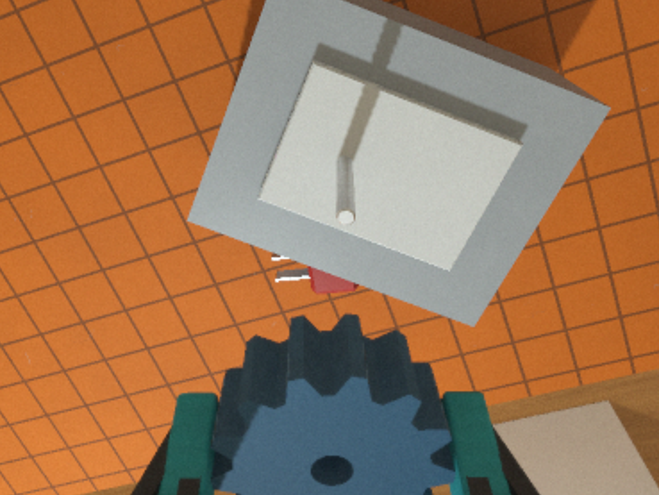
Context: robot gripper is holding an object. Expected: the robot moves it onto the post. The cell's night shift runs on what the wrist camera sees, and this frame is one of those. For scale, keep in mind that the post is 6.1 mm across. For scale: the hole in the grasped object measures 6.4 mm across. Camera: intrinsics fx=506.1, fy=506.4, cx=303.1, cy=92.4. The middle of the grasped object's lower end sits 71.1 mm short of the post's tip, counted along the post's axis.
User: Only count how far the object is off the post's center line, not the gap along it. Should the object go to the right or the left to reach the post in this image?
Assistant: The right
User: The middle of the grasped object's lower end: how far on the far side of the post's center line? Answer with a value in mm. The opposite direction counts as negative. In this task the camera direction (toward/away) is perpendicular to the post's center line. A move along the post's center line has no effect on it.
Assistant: -8.3
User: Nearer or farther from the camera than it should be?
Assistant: nearer
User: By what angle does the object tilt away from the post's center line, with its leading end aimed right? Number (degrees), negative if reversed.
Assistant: -3
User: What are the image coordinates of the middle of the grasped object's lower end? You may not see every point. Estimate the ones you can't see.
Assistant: [328, 399]
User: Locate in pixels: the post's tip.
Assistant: [345, 217]
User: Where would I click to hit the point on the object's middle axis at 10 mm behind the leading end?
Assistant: [331, 458]
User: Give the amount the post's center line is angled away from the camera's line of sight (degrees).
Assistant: 32
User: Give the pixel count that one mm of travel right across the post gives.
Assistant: 3.3
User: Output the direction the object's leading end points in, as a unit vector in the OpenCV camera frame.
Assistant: [0.01, -0.32, 0.95]
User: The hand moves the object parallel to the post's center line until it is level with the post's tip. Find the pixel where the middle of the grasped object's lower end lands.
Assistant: [333, 193]
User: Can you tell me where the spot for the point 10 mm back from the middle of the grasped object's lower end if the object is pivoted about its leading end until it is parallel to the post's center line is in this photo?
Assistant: [327, 457]
